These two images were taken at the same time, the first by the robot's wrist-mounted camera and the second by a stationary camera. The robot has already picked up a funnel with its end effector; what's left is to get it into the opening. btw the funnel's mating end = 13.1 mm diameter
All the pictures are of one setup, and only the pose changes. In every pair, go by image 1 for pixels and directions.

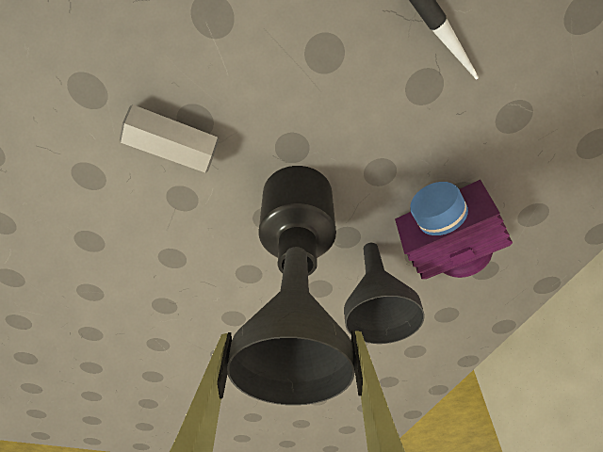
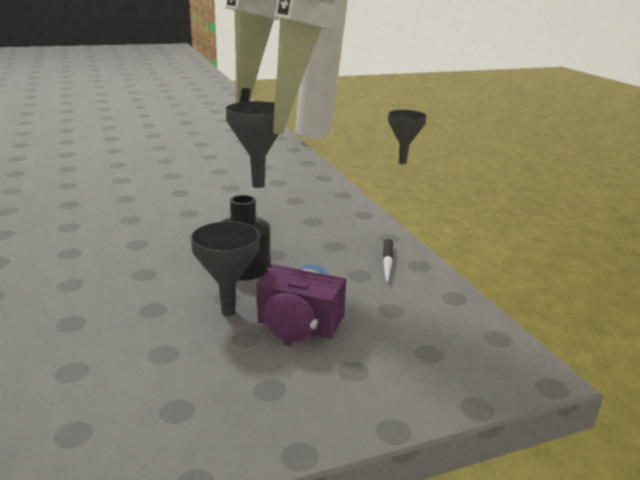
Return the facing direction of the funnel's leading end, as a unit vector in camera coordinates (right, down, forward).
[0.01, -0.65, 0.76]
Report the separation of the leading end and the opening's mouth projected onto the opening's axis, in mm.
8.0

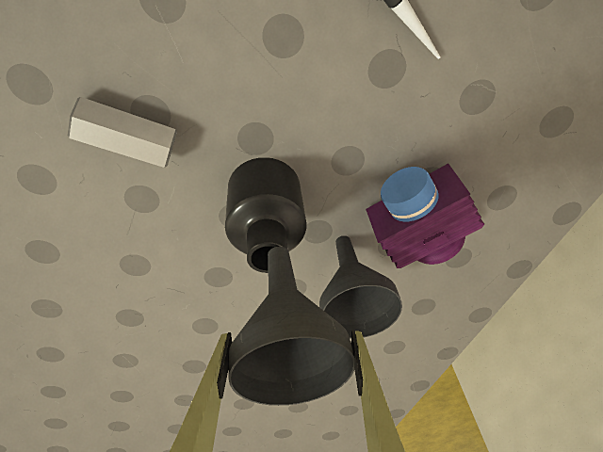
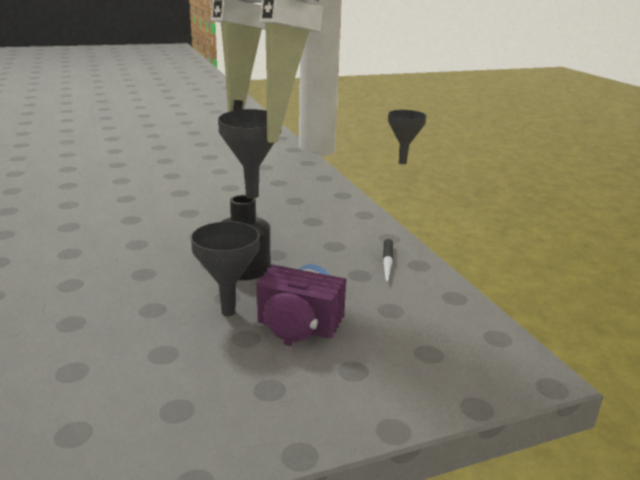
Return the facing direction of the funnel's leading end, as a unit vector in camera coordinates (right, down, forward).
[-0.14, -0.65, 0.75]
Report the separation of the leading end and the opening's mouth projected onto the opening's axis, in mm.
3.5

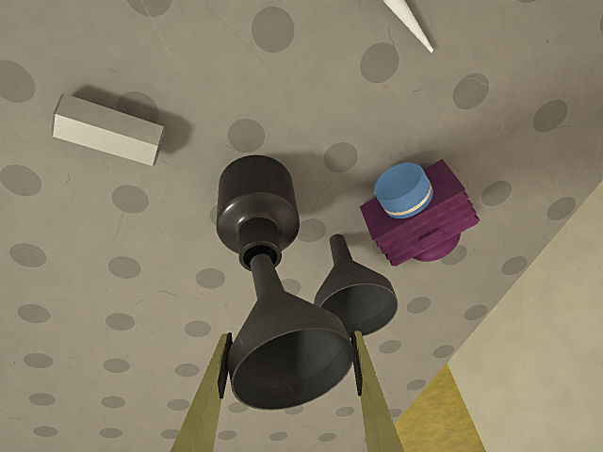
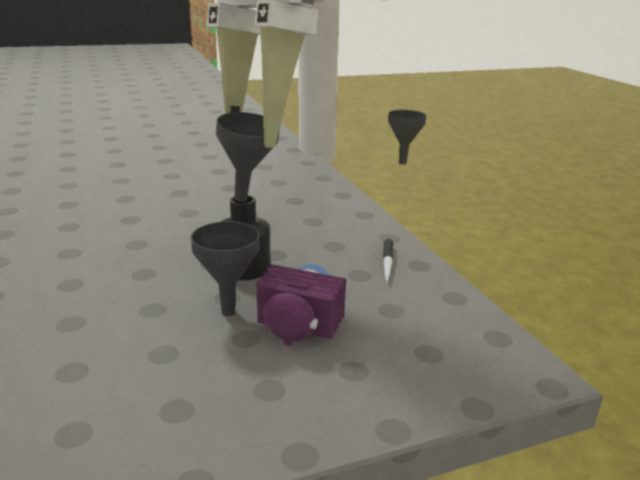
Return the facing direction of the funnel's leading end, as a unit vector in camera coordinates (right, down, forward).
[-0.28, -0.57, 0.77]
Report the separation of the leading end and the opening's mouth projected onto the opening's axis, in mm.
1.0
